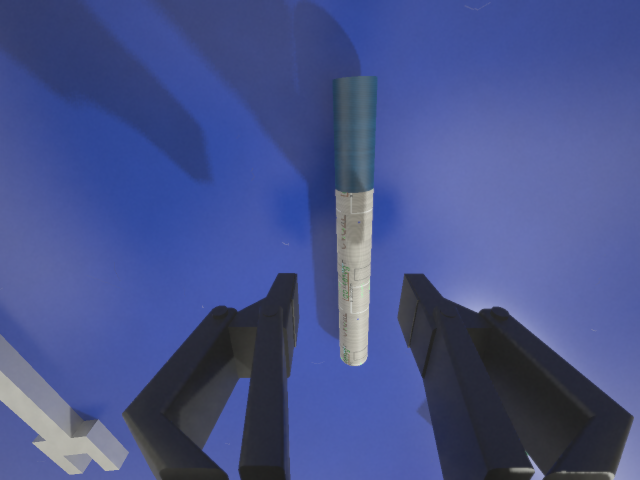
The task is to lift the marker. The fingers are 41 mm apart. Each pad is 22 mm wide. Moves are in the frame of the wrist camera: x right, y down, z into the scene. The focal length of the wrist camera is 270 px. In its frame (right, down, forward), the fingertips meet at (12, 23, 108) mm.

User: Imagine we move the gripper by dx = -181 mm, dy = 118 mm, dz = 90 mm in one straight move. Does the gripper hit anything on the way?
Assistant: Yes

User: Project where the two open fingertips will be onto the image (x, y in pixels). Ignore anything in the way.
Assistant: (62, 431) and (117, 431)

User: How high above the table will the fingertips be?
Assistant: 6 mm
